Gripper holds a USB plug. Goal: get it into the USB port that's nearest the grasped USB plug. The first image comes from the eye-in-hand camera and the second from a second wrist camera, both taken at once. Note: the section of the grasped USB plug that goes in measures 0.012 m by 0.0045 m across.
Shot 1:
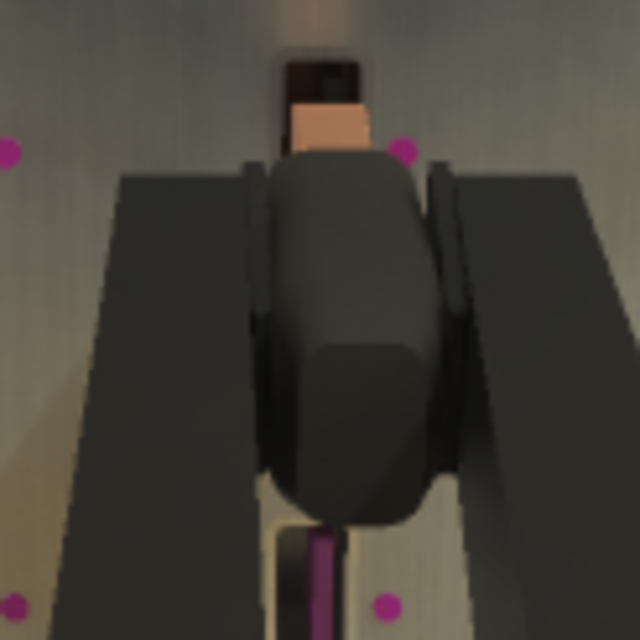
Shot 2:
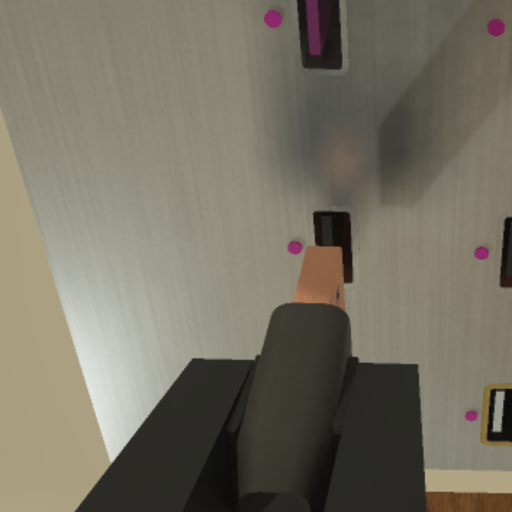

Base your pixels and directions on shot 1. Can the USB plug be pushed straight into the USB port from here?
Yes. It's lined up and straight, so guide it straight in.
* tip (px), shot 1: (326, 192)
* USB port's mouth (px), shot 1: (320, 151)
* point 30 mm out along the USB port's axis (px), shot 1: (347, 328)
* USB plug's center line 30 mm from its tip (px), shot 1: (354, 383)
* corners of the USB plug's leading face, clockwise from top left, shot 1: (292, 102), (364, 102), (359, 281), (289, 281)
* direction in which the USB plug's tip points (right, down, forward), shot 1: [0.00, -0.38, 0.92]
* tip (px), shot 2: (326, 281)
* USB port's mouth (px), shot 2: (333, 248)
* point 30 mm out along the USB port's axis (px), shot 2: (300, 414)
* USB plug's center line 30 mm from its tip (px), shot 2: (289, 468)
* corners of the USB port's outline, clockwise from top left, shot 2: (312, 210), (350, 211), (353, 283), (318, 282)
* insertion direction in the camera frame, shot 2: [-0.01, -0.58, 0.81]
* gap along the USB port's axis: 7.4 mm
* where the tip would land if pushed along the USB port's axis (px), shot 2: (333, 247)
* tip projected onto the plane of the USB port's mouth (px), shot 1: (320, 154)
